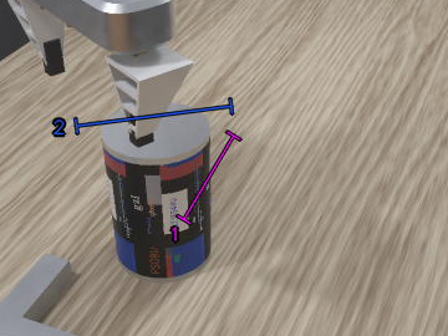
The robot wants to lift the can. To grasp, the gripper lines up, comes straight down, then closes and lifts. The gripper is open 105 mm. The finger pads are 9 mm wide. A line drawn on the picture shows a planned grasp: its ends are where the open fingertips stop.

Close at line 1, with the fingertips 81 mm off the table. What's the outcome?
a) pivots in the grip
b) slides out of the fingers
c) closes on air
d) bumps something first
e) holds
b
